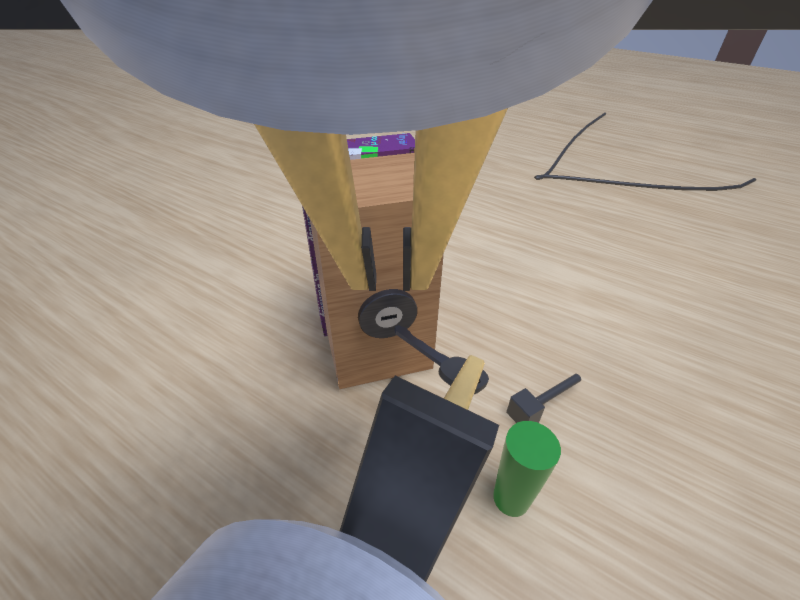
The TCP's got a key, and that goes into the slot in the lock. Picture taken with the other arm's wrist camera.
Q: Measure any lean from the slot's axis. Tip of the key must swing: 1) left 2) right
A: 2
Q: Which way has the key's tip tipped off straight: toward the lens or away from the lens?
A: Toward the lens, by 10°.
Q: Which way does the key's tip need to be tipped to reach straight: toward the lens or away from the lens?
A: Away from the lens, by 10°.
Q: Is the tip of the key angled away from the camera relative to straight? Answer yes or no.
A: no
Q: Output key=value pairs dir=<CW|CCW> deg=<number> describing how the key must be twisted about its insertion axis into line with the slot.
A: dir=CCW deg=20
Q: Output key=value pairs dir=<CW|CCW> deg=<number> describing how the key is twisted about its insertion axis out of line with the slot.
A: dir=CW deg=20
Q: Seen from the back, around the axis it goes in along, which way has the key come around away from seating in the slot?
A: Clockwise
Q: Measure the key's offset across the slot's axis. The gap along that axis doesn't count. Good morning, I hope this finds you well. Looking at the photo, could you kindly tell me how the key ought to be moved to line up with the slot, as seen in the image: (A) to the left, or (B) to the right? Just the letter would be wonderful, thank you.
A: A
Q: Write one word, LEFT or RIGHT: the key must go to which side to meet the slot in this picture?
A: LEFT
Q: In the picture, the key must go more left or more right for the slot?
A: More left
